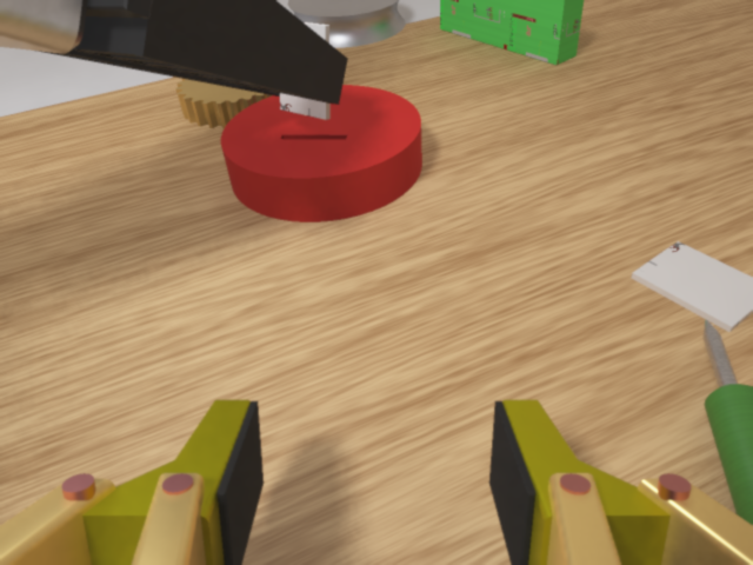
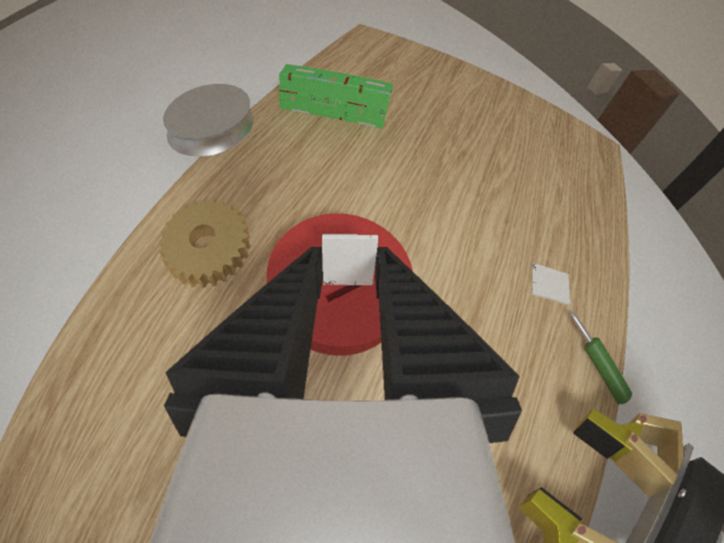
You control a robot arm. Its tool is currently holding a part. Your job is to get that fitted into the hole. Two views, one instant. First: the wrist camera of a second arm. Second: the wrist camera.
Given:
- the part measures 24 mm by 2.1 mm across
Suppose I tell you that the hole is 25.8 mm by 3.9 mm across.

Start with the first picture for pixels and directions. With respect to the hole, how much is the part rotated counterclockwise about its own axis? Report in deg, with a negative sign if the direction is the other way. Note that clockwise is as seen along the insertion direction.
-31

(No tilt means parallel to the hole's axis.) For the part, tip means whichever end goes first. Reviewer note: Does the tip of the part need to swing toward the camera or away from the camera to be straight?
The tip needs to swing 12° away from the camera.

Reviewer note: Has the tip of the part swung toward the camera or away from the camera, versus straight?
The tip has swung 12° toward the camera.

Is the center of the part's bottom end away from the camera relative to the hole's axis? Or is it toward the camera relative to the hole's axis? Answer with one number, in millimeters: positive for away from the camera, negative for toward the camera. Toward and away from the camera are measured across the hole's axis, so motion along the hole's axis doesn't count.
-0.3
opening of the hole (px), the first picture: (313, 136)
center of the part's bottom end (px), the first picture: (304, 114)
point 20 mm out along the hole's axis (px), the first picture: (306, 86)
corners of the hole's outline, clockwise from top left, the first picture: (282, 134), (347, 134), (345, 139), (280, 138)
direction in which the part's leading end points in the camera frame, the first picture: [-0.03, 0.89, 0.46]
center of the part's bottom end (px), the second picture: (348, 283)
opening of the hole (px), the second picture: (348, 288)
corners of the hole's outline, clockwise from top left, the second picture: (325, 295), (367, 275), (371, 280), (328, 302)
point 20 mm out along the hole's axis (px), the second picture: (352, 270)
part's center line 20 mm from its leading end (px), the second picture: (349, 255)
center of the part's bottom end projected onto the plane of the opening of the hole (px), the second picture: (346, 291)
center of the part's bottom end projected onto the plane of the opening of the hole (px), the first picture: (308, 137)

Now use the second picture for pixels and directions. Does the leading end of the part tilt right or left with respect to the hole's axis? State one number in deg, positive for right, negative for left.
7

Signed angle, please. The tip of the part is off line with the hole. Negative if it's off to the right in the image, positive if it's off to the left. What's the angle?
-7°
